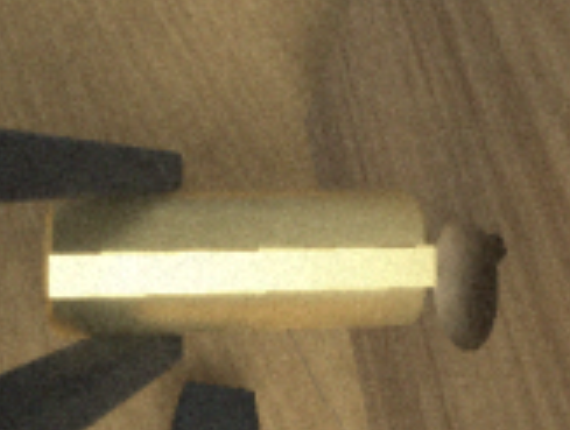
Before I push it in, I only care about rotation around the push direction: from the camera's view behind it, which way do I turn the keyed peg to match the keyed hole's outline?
Counterclockwise
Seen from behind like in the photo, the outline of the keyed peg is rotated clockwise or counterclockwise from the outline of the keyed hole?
clockwise
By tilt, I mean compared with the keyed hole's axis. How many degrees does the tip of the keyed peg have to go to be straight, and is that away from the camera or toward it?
6.0°, away from the camera
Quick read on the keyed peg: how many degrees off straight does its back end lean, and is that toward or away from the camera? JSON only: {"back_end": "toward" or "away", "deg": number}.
{"back_end": "away", "deg": 6.0}
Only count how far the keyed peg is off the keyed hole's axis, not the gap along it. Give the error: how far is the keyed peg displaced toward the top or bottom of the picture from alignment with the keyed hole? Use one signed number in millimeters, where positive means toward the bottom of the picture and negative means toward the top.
-4 mm
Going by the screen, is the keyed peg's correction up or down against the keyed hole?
The correction is down on the screen.
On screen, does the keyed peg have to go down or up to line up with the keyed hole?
Down
